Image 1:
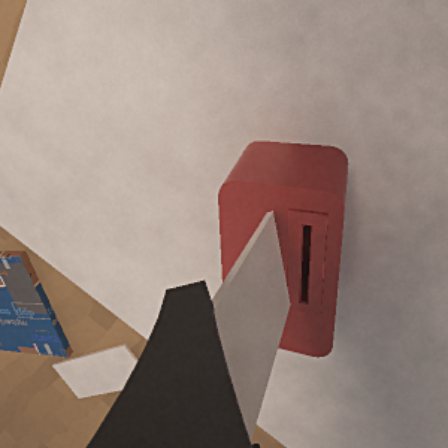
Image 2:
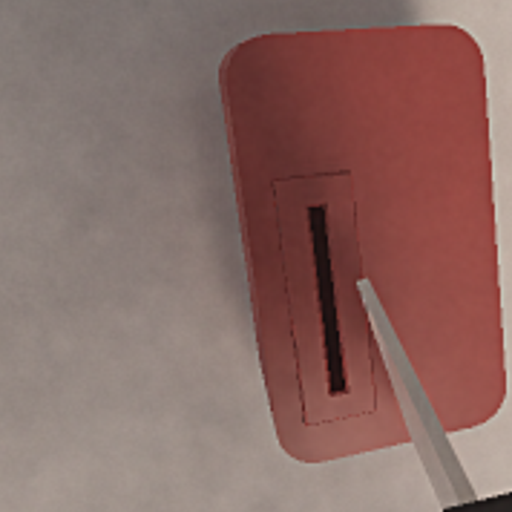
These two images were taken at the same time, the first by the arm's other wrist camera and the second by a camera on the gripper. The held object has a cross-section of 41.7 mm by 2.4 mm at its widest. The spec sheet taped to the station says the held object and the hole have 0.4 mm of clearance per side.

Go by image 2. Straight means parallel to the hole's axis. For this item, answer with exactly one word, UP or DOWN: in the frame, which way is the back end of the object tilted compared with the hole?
DOWN

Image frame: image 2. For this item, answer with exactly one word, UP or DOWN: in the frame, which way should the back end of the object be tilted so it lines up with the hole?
UP

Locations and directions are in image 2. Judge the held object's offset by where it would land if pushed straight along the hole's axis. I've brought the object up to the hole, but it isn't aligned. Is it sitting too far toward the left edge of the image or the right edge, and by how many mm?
The right edge, 11 mm

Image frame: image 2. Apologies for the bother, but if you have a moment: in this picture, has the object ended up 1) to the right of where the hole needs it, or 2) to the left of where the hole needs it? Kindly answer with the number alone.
1

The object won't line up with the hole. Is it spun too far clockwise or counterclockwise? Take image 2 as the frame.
It's spun 13° too far counterclockwise.

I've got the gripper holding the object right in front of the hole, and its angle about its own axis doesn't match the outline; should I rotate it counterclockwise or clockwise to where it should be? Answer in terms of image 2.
Rotate it 13° clockwise.

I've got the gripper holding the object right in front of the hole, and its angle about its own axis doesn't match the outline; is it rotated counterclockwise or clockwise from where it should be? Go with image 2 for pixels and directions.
It's rotated 13° counterclockwise from where it should be.

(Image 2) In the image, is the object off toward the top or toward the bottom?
Bottom
